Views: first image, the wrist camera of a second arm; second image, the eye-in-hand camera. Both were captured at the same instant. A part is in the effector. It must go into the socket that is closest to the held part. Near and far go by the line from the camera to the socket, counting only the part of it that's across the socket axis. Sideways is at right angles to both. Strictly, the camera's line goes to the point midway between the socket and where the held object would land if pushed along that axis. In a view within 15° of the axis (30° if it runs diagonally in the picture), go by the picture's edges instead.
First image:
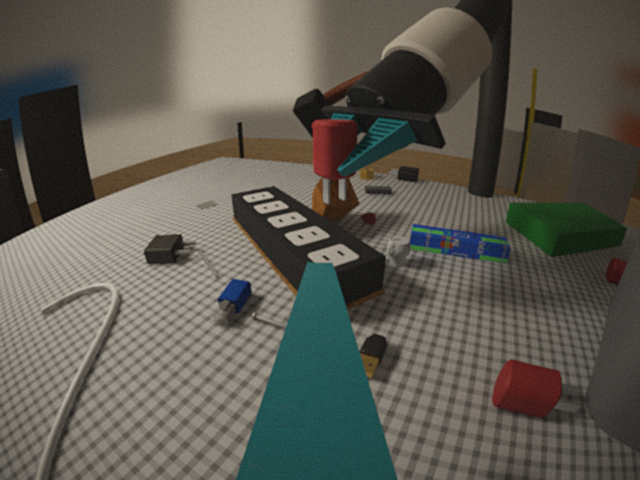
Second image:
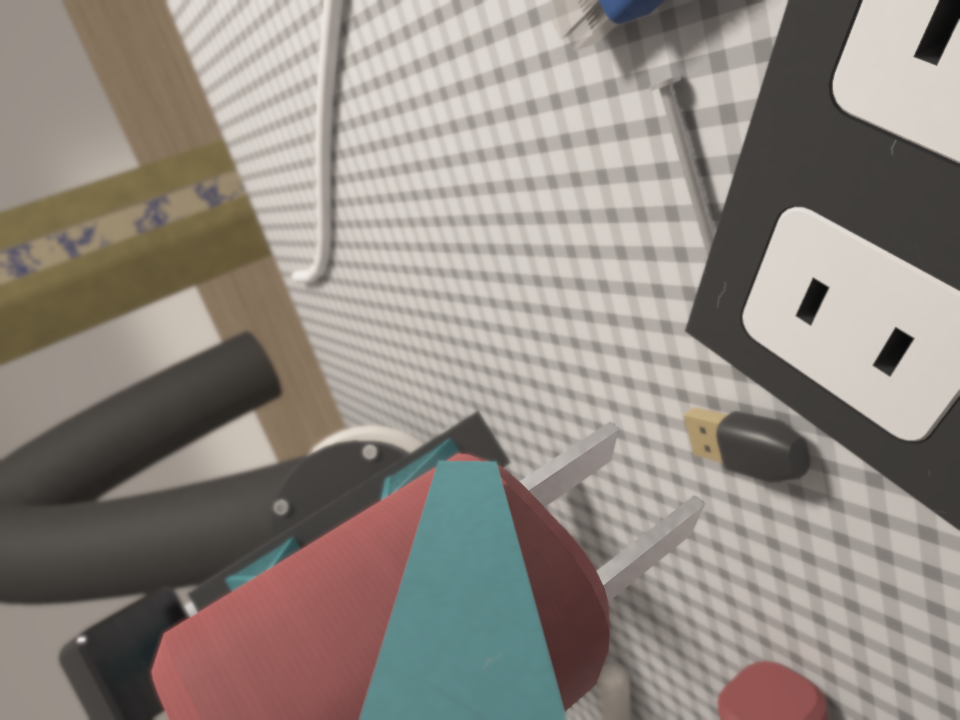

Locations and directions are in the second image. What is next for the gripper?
It's lined up and straight, so guide it straight in.
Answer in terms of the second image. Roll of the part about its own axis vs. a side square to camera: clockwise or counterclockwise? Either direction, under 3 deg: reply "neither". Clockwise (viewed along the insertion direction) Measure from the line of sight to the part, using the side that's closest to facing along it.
counterclockwise
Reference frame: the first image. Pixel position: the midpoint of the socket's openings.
[333, 255]
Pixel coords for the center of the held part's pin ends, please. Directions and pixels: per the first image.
[334, 201]
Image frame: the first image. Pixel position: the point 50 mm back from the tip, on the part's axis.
[335, 125]
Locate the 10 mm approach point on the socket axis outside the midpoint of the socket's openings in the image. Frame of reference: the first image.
[333, 243]
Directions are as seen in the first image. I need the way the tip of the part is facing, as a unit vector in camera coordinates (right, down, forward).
[0.01, 0.90, 0.43]
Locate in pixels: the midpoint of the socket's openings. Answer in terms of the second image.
[851, 326]
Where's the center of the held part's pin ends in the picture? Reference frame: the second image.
[652, 475]
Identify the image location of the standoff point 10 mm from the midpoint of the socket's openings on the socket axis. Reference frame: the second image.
[808, 357]
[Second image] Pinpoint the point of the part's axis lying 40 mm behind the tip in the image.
[352, 694]
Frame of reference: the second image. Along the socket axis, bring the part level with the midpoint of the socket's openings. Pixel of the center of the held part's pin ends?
[855, 326]
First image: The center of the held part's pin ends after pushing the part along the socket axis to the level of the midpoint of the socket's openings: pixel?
[333, 255]
